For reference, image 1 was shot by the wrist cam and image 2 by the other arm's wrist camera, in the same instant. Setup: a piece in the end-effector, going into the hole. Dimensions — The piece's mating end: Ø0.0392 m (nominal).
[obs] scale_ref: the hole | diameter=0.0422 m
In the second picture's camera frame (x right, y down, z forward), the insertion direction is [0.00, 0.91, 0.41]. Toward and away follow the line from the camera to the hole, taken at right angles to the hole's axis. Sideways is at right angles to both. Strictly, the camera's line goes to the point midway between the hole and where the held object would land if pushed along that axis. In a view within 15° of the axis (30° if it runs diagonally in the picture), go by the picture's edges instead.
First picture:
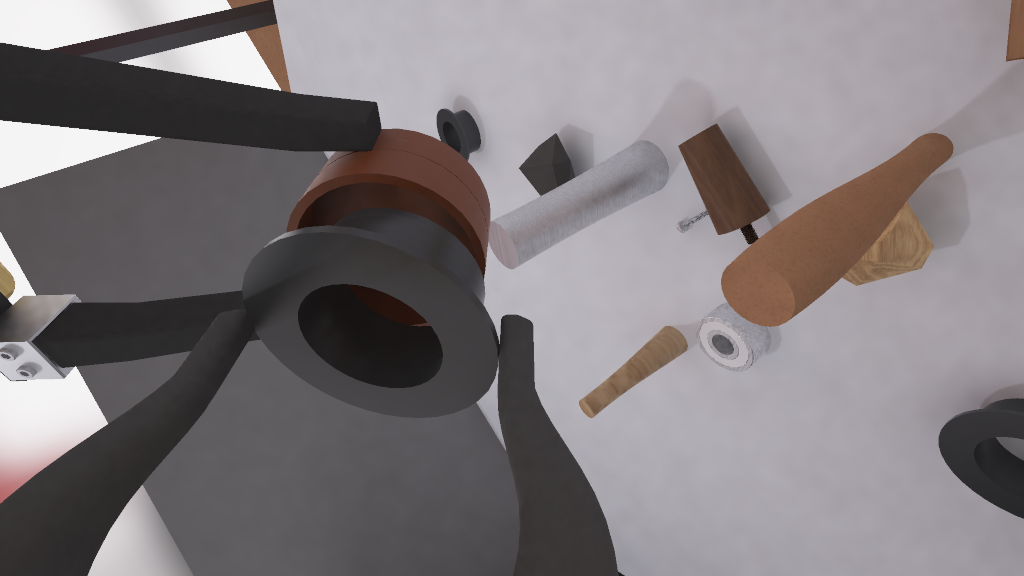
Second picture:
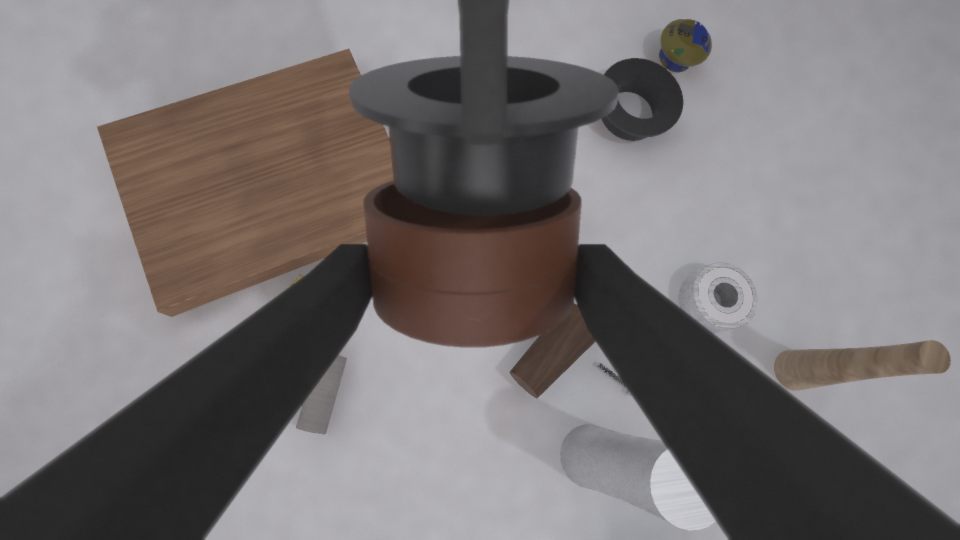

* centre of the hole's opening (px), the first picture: (387, 262)
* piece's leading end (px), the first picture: (403, 280)
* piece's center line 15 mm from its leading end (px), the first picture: (379, 325)
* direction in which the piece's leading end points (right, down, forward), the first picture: [0.17, -0.64, 0.75]
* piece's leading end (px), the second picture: (483, 174)
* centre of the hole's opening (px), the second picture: (472, 195)
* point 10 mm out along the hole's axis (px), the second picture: (472, 149)
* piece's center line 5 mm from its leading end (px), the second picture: (483, 152)
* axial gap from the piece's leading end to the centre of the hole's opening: 3.6 mm
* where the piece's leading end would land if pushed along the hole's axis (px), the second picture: (483, 190)
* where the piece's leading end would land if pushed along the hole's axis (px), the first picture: (406, 270)
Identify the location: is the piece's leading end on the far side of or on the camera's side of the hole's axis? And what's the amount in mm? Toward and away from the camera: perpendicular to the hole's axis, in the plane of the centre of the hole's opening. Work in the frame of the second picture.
far side, 4.1 mm
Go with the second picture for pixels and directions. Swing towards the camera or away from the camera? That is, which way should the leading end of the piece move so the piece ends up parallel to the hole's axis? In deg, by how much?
towards, 8.8°
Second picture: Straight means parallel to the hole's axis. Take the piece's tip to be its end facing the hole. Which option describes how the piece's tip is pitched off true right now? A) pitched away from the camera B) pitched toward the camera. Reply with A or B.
A
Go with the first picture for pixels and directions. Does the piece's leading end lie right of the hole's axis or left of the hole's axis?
right
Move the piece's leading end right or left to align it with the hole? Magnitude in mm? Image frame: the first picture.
left, 4.7 mm
